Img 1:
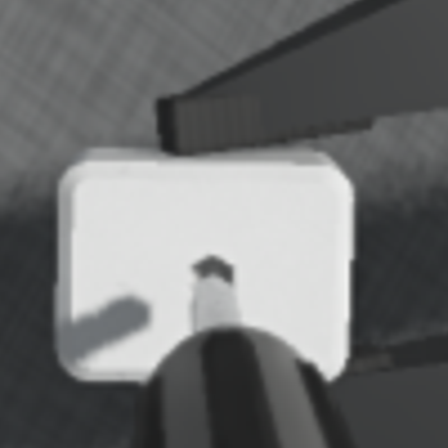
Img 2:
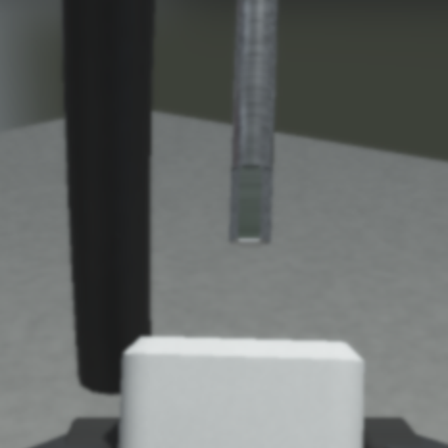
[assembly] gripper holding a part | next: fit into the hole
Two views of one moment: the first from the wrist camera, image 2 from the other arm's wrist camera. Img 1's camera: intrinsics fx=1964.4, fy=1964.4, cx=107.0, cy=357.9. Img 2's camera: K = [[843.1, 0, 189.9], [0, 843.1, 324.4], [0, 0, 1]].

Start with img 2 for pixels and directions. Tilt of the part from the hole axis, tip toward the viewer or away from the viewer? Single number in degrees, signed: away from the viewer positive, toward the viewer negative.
1
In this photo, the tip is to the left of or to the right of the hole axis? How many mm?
0.0 mm
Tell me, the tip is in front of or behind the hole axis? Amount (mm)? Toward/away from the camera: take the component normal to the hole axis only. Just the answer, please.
Behind, 0.1 mm
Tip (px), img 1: [212, 297]
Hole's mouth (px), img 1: [211, 278]
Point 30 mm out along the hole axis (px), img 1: [216, 321]
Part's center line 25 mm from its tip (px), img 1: [219, 336]
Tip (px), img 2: [249, 244]
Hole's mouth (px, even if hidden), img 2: [246, 349]
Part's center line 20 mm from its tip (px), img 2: [254, 99]
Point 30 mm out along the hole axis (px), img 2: [253, 128]
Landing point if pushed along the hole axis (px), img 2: [246, 349]
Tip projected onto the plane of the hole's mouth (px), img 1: [210, 278]
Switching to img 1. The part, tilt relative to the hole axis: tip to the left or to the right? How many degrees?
Left, 1°
